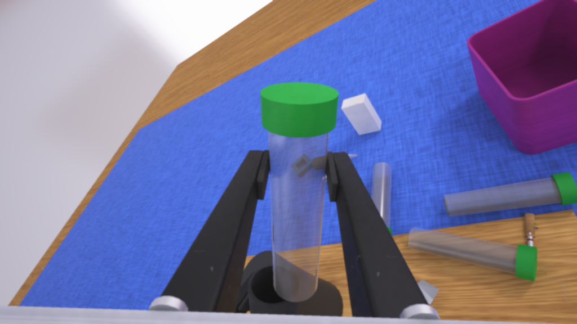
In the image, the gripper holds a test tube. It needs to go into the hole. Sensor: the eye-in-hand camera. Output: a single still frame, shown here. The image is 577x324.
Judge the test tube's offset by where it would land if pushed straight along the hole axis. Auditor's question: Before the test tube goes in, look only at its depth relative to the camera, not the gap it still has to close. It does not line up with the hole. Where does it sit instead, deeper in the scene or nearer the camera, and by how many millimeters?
Nearer the camera, 2 mm
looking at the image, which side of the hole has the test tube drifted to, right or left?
right
